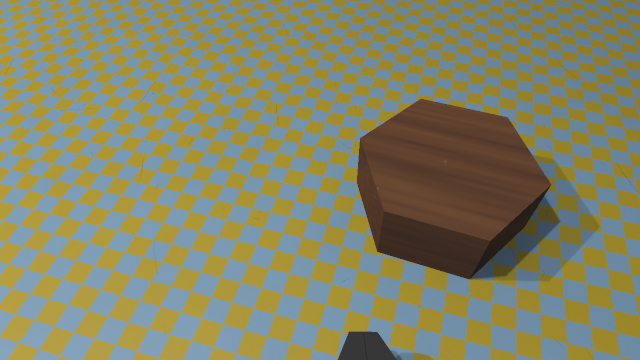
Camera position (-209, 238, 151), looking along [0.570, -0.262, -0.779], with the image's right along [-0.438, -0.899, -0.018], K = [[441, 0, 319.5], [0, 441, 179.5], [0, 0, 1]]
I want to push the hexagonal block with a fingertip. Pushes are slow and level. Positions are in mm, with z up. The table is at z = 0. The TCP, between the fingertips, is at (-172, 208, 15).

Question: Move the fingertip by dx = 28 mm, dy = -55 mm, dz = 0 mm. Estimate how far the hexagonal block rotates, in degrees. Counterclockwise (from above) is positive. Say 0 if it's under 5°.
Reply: 14
